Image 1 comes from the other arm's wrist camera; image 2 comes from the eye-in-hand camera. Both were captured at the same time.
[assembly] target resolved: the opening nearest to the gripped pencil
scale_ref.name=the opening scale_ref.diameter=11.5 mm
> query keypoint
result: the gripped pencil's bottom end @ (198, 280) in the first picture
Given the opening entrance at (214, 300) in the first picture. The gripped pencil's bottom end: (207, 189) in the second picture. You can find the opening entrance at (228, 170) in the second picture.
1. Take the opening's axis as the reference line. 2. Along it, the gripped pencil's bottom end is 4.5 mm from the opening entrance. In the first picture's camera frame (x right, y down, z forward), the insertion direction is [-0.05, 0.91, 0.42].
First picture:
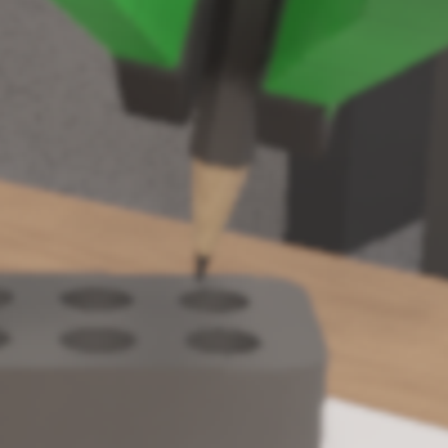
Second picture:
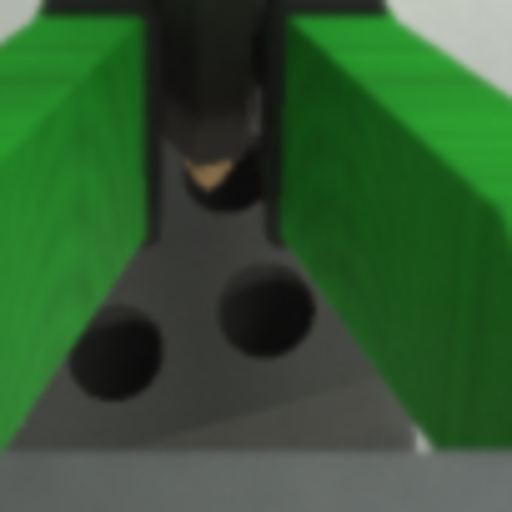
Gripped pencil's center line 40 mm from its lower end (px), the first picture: (245, 22)
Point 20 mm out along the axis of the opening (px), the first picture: (218, 174)
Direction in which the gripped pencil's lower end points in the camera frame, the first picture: [-0.20, 0.87, 0.45]
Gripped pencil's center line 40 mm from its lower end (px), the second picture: (211, 44)
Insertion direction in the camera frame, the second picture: [0.15, 0.50, 0.85]
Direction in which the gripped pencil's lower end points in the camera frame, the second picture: [0.00, 0.48, 0.88]
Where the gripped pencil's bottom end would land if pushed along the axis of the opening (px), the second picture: (212, 203)
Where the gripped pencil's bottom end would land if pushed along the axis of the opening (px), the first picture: (197, 308)

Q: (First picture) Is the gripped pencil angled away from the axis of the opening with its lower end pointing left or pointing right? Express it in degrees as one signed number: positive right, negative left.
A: -8

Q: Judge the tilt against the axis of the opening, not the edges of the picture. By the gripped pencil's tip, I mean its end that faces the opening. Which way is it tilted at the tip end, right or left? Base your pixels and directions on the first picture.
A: left

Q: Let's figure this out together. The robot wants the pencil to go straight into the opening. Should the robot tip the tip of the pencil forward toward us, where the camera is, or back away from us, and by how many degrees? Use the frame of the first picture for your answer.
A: Forward toward us, 3 degrees.

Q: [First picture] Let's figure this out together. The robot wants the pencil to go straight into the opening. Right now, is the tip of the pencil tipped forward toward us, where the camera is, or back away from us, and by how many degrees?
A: Back away from us, 3 degrees.

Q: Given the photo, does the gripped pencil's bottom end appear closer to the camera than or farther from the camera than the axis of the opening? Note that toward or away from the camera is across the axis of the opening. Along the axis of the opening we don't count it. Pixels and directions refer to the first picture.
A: Closer

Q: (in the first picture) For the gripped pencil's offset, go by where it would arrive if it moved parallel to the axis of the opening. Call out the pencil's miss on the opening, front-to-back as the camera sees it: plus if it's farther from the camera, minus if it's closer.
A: -3.9 mm

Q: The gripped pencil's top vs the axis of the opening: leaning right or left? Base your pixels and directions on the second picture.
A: Right

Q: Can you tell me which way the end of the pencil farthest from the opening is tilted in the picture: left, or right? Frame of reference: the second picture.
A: Right
